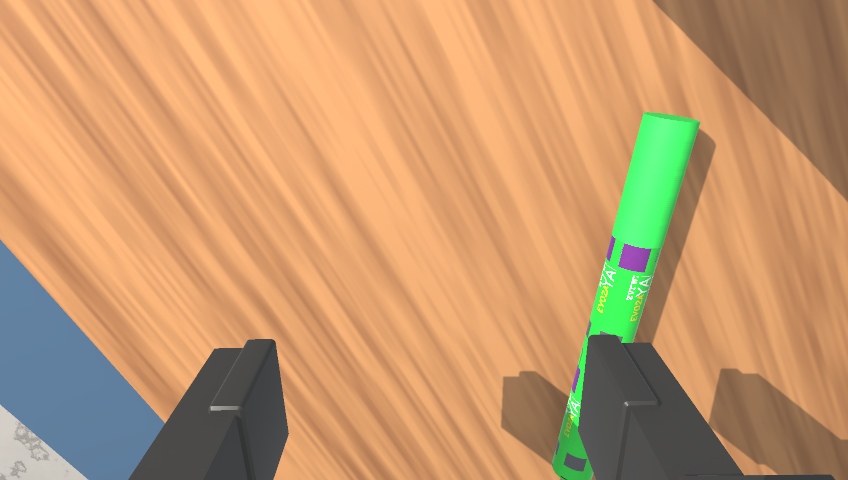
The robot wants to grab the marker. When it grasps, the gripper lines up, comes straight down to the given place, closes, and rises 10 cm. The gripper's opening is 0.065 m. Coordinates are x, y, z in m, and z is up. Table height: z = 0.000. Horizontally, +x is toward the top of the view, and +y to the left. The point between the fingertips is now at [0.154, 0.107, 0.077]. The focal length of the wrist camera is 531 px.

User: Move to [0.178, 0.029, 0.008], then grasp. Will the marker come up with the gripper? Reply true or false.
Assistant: true

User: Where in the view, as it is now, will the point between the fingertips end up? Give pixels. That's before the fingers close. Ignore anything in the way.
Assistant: [672, 191]

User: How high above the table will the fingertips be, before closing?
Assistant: 0.008 m

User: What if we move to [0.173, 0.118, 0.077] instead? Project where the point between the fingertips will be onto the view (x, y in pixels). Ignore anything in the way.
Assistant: [379, 309]

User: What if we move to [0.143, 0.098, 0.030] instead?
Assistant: [459, 321]

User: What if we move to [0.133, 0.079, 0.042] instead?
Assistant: [527, 371]

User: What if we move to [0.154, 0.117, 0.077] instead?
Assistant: [387, 386]
